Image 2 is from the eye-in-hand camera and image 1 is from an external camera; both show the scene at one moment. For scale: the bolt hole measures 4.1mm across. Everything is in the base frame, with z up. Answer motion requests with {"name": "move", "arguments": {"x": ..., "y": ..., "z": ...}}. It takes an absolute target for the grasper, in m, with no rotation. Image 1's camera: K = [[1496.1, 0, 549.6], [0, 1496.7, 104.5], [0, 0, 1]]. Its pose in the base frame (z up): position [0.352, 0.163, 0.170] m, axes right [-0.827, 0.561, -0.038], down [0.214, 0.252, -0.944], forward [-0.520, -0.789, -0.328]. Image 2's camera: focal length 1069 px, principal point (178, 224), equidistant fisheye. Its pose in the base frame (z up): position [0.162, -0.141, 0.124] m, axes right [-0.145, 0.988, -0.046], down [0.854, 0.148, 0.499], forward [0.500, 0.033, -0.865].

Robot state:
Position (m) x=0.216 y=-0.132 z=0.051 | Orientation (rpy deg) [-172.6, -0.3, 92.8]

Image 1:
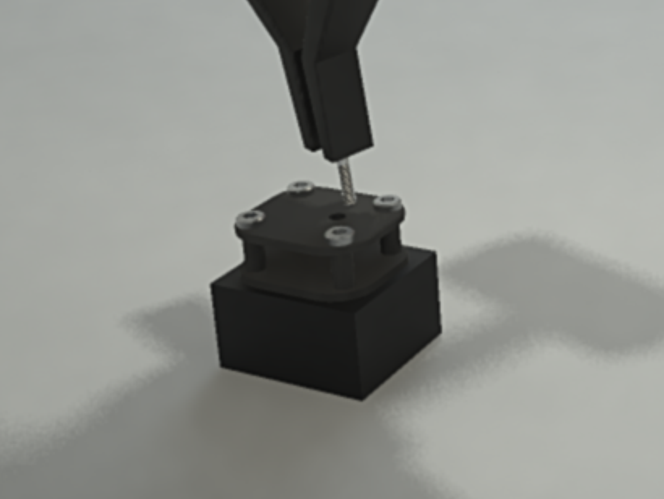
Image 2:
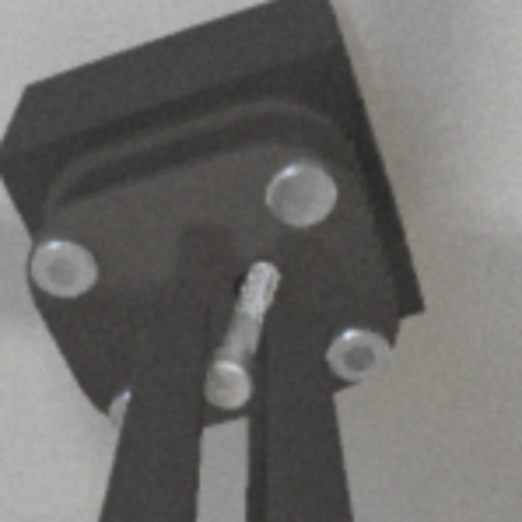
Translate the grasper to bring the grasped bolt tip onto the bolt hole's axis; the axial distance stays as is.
{"name": "move", "arguments": {"x": 0.219, "y": -0.132, "z": 0.051}}
